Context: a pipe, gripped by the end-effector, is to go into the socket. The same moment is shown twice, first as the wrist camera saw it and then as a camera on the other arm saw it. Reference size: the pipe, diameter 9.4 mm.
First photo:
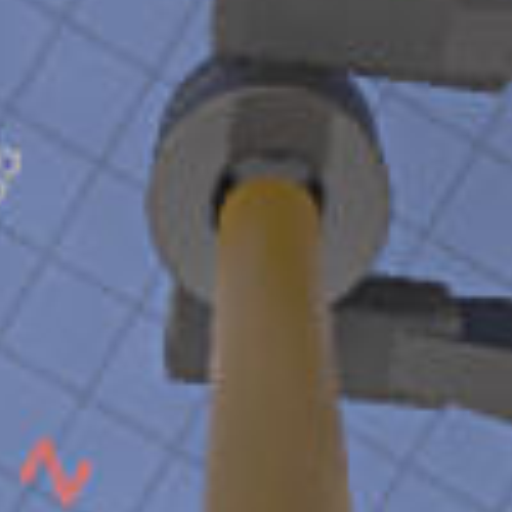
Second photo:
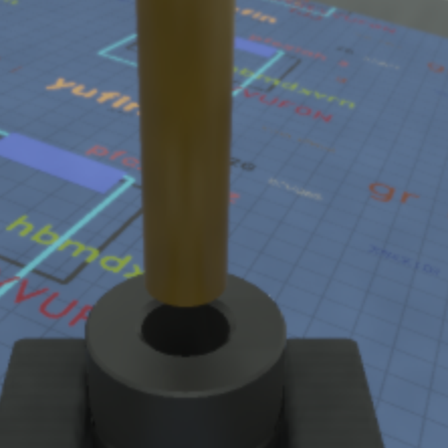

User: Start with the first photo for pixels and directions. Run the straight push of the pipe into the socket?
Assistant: Yes. It's lined up and straight, so slide it straight in.
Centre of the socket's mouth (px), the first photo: (269, 206)
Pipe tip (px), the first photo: (269, 224)
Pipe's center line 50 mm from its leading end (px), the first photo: (275, 430)
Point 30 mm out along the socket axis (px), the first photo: (272, 307)
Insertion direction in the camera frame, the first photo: [-0.03, -0.25, 0.97]
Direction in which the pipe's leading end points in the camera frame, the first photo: [-0.03, -0.25, 0.97]
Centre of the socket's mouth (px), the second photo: (185, 322)
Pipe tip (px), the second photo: (185, 280)
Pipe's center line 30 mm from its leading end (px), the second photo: (185, 21)
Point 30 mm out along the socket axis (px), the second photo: (185, 81)
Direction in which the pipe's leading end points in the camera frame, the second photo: [0.00, 0.87, 0.48]
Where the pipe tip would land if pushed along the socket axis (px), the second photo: (185, 322)
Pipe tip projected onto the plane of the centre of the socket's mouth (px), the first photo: (269, 206)
